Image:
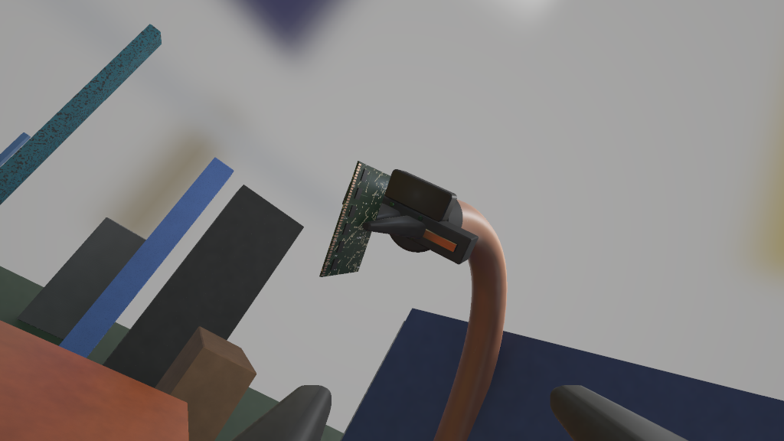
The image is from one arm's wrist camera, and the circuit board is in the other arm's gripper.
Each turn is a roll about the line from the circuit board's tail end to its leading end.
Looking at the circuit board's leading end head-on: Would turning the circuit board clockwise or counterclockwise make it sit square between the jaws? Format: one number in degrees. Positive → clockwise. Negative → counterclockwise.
6.2
